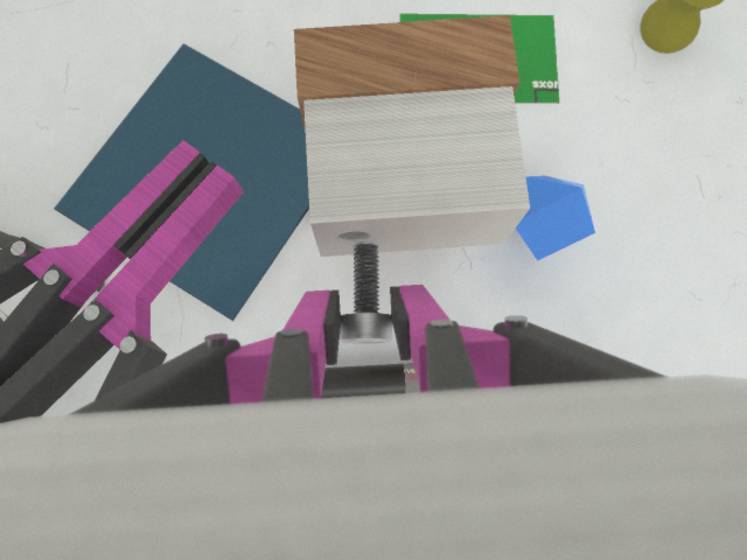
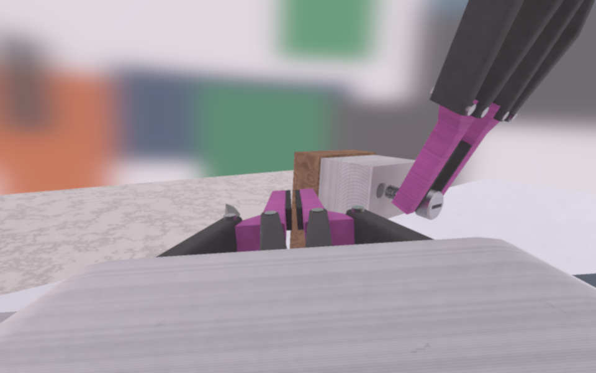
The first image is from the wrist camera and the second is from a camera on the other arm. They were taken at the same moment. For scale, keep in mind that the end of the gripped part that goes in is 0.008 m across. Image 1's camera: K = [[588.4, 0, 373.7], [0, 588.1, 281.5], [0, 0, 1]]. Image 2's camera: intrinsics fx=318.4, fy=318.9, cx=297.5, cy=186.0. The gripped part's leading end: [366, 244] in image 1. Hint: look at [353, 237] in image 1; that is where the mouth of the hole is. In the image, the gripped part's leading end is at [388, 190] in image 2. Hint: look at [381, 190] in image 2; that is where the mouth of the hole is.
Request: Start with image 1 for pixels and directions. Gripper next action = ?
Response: Swing the gripped part's back end 4.0° right and 4.4° toward the camera, pivoting on its tip. Move the gripped part 3.6 mm left. Then push it straight in.
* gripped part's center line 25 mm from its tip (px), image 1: [366, 328]
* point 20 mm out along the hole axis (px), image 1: [358, 302]
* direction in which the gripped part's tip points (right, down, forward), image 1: [-0.01, -0.99, 0.16]
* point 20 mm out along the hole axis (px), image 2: [414, 198]
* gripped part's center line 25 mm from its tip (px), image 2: [429, 203]
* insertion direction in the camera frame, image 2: [-0.69, -0.18, 0.70]
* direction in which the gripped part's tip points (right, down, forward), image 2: [-0.64, -0.26, 0.73]
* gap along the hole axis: 2.6 mm
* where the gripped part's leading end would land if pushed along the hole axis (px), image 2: [384, 190]
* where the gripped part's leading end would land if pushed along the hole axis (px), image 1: [365, 236]
